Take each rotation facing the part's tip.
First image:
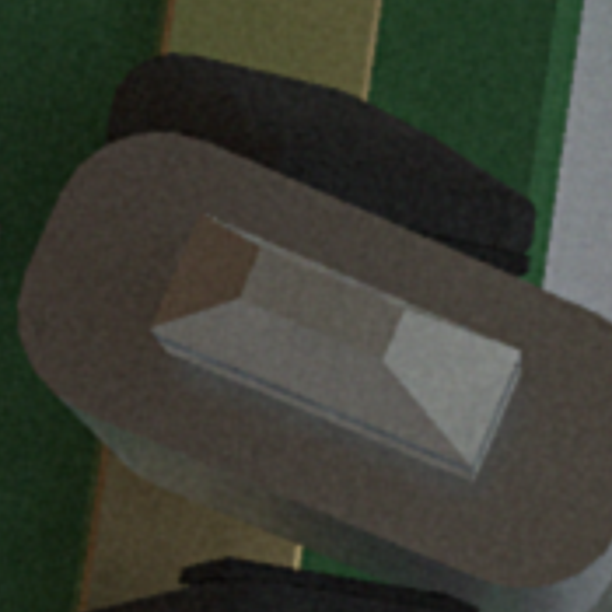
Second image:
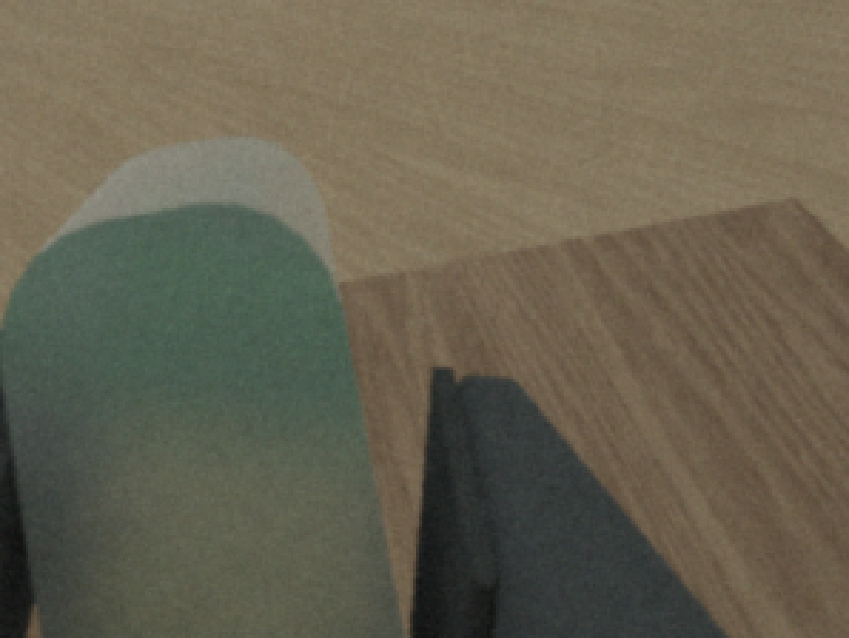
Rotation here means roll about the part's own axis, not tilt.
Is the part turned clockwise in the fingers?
yes
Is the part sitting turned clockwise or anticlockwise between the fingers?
clockwise
